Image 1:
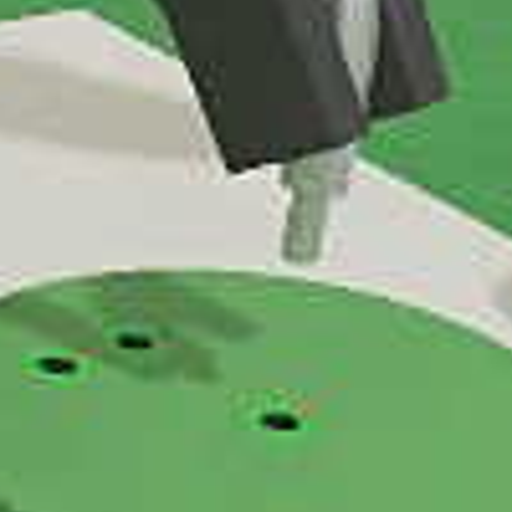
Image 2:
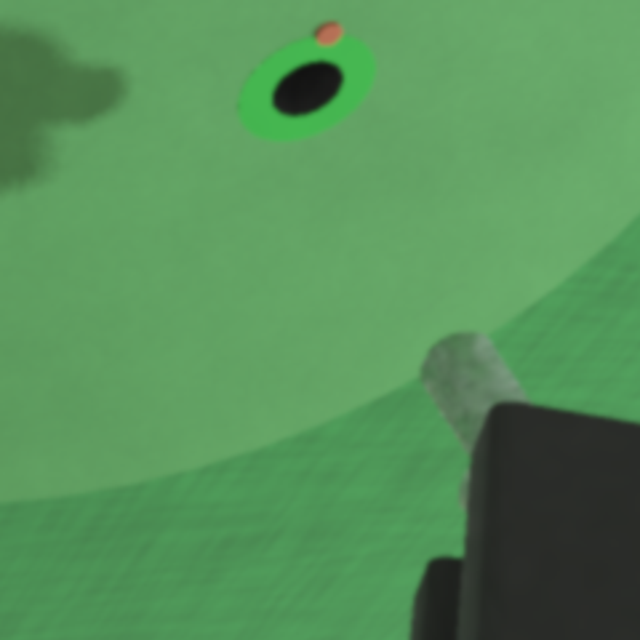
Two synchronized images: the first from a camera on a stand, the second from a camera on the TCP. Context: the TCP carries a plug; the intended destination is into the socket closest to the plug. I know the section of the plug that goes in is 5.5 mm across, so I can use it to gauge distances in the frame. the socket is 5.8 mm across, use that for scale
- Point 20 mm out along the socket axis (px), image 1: (296, 296)
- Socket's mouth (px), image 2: (307, 88)
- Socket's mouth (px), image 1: (279, 422)
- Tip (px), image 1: (298, 259)
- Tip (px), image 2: (449, 352)
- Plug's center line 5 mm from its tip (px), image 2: (483, 403)
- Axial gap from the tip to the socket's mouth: 25.4 mm
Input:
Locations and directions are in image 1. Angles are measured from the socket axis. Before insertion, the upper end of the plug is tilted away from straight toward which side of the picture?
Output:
Right
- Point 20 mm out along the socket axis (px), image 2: (423, 291)
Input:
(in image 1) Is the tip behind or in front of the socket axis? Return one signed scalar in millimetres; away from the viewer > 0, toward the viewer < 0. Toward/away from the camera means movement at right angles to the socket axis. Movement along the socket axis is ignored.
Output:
0.4
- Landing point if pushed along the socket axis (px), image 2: (300, 89)
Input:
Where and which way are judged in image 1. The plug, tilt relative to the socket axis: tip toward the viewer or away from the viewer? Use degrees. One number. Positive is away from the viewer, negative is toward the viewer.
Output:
-5
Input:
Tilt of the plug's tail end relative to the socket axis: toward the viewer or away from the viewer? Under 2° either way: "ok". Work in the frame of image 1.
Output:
Away
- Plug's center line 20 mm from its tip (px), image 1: (324, 125)
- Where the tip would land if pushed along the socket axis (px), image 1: (276, 420)
